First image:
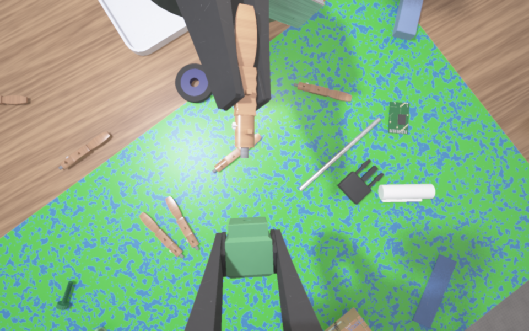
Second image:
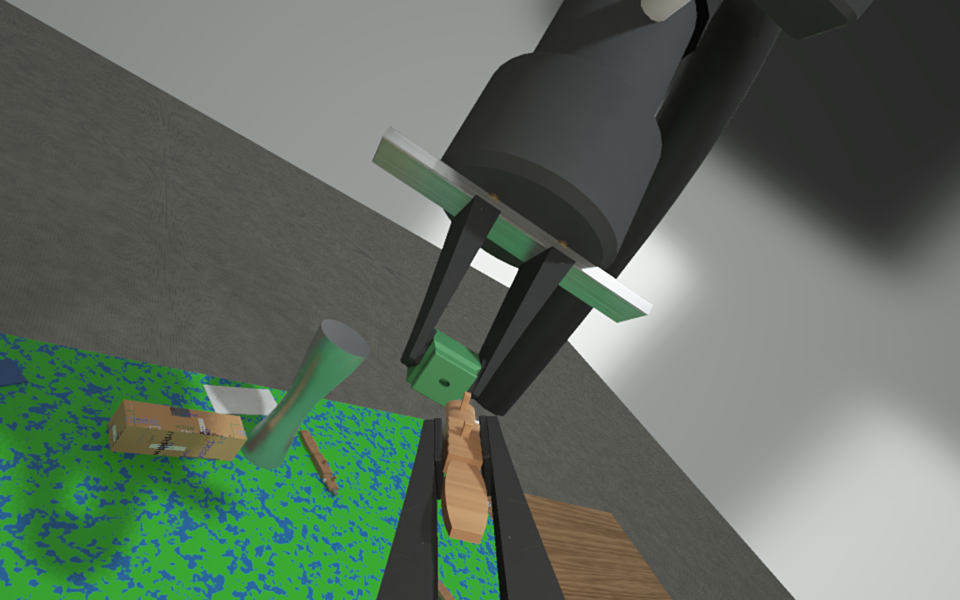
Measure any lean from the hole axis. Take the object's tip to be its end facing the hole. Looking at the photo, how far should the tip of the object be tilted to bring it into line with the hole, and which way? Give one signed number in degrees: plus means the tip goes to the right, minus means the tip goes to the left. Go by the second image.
-2°
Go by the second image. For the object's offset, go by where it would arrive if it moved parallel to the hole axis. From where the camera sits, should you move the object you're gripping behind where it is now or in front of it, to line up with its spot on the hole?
Behind
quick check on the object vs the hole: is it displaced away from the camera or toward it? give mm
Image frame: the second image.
toward the camera, 5.2 mm
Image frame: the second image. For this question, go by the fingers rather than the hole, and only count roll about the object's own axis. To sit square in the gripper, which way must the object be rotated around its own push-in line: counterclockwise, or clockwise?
It must be rotated counterclockwise, by 19 degrees.
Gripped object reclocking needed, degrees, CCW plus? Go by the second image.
+19°
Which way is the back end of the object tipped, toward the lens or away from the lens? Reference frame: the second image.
Toward the lens
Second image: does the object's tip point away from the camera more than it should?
yes
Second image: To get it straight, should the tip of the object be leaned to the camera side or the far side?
Lean it 3° to the camera side.
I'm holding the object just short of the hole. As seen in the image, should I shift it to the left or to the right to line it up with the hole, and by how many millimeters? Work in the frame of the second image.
To the left, 4.4 mm
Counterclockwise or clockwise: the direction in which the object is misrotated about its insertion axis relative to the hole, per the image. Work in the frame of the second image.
counterclockwise
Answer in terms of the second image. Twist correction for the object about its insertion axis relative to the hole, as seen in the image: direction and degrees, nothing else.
clockwise 17°
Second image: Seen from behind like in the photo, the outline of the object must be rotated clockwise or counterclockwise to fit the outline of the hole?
clockwise
